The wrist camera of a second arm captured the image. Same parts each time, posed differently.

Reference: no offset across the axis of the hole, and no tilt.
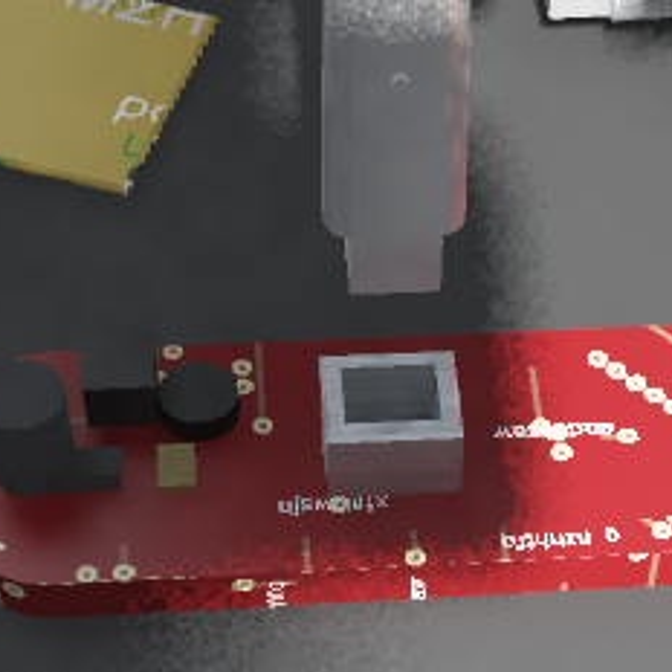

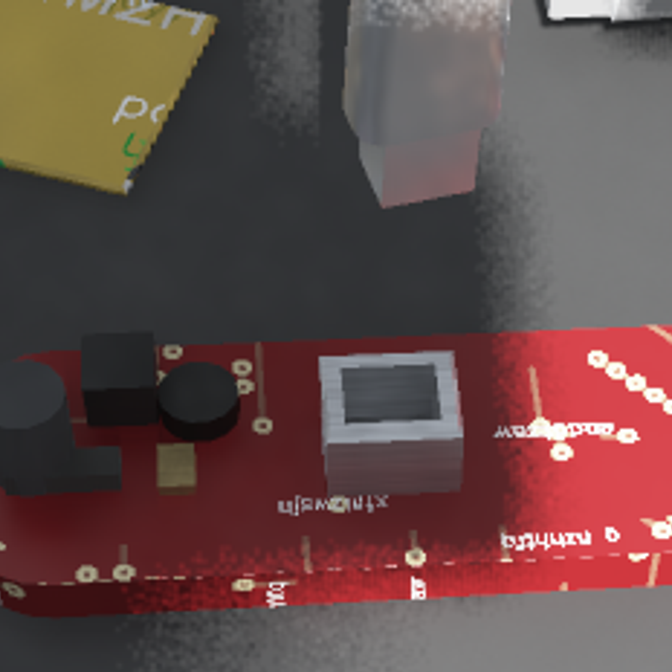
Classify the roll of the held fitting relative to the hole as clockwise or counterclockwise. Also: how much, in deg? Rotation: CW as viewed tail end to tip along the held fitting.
14 degrees counterclockwise
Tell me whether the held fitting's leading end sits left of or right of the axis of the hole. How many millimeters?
1.6 mm right
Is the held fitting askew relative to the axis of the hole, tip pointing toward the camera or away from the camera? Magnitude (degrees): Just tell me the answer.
1 degree away
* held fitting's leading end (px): [416, 175]

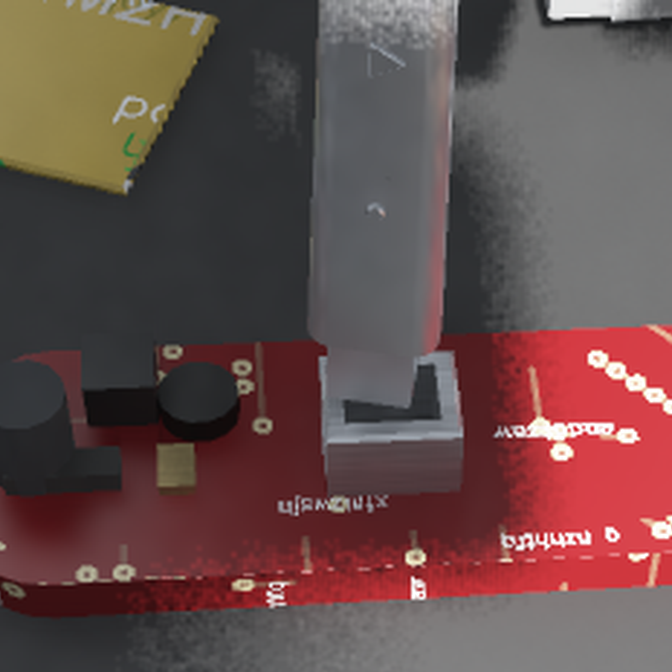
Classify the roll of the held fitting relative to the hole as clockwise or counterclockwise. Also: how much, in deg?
12 degrees clockwise
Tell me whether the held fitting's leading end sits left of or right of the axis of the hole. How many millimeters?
1.5 mm left
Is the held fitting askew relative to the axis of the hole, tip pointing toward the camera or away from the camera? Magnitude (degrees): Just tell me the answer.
2 degrees toward
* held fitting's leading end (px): [372, 381]

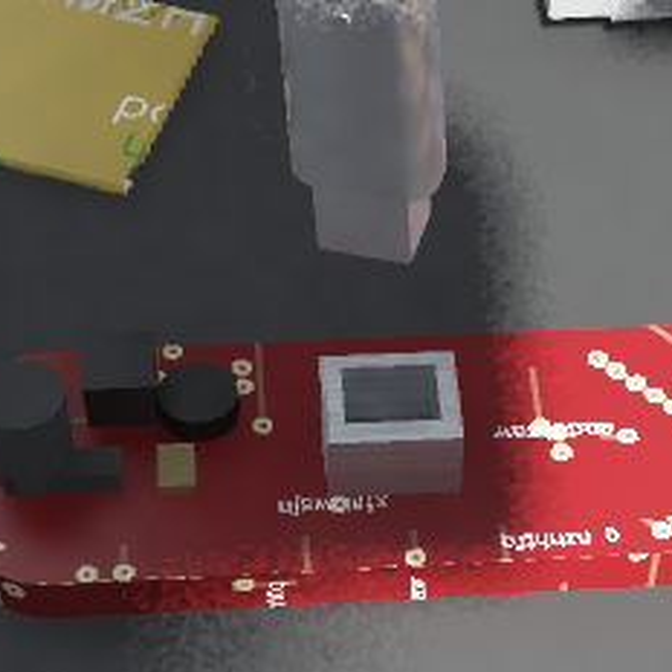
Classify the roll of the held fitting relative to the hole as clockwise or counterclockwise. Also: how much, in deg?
20 degrees clockwise
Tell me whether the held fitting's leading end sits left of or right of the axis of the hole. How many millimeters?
1.4 mm left
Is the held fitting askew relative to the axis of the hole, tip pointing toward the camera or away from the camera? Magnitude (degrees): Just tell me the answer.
1 degree toward
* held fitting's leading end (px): [374, 233]

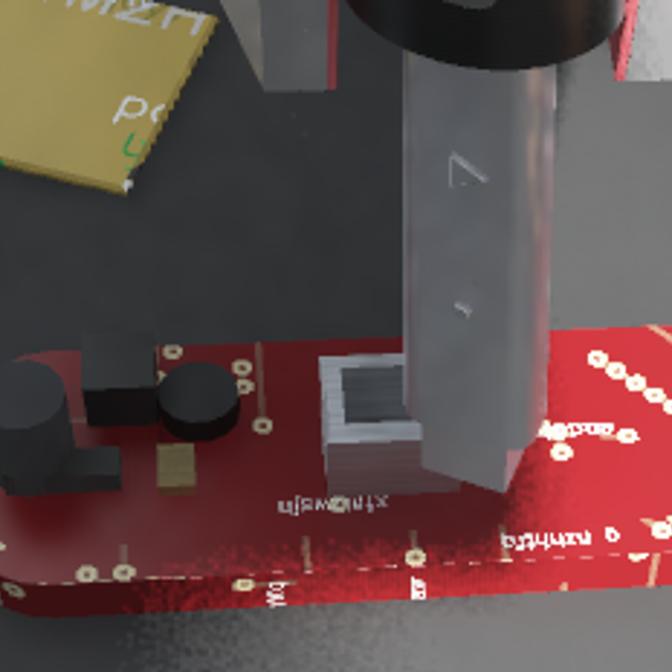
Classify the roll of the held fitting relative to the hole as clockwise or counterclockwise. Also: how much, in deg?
26 degrees clockwise
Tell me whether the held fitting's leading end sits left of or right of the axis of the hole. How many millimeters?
7.0 mm right
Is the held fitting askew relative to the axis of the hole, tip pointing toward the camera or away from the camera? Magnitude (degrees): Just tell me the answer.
4 degrees away
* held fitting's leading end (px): [474, 457]

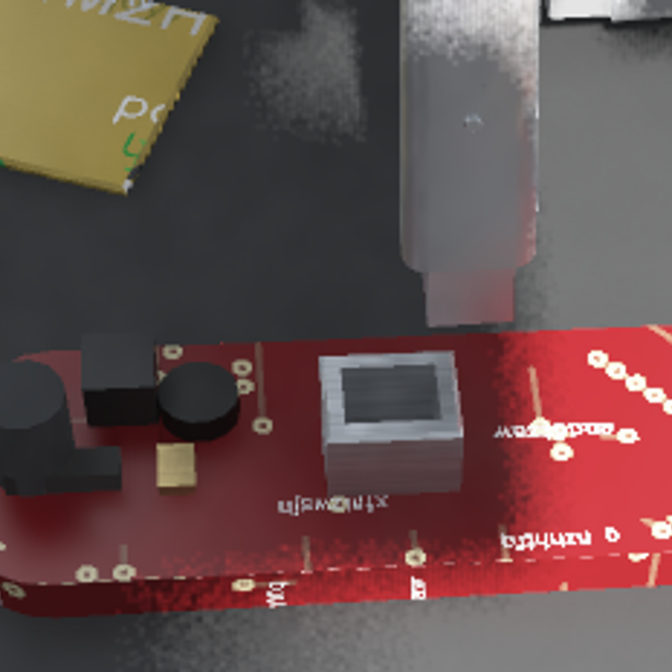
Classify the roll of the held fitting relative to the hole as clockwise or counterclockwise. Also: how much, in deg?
0 degrees
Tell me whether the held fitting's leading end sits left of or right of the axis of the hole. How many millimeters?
6.1 mm right
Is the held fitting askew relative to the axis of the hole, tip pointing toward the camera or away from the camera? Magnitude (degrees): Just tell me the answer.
2 degrees toward
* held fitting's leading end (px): [467, 302]

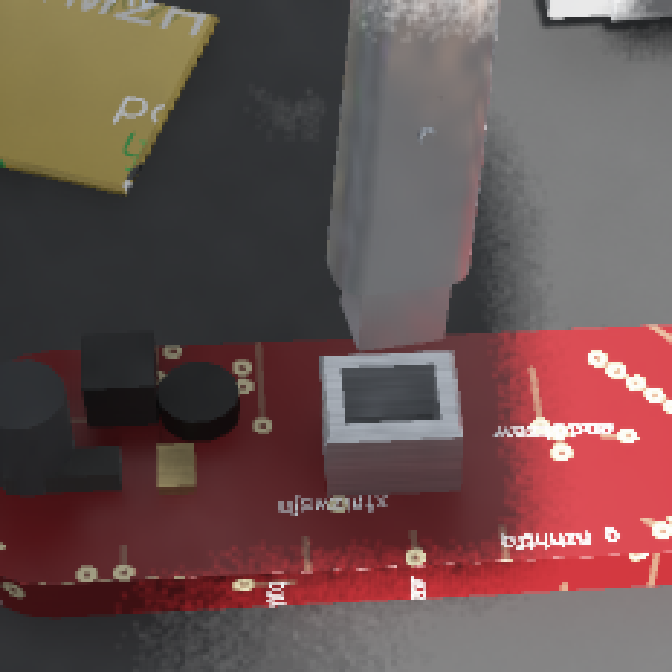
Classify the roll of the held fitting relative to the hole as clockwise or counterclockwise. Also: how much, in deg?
11 degrees counterclockwise
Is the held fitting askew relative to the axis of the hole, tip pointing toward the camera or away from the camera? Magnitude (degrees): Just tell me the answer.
2 degrees toward
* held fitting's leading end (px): [392, 323]

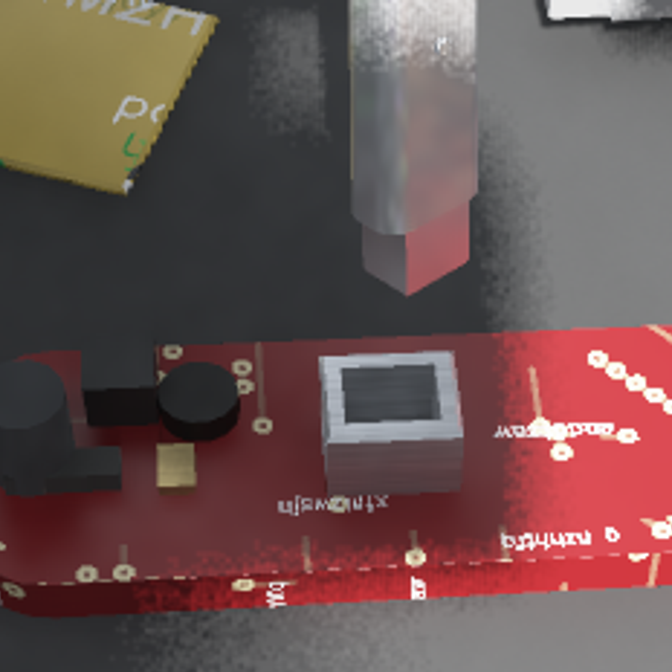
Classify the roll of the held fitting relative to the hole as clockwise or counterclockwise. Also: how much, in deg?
39 degrees counterclockwise
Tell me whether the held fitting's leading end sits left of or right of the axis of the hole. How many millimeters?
1.9 mm right
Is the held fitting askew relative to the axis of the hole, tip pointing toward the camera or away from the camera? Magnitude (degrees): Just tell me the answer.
10 degrees toward
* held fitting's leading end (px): [416, 266]
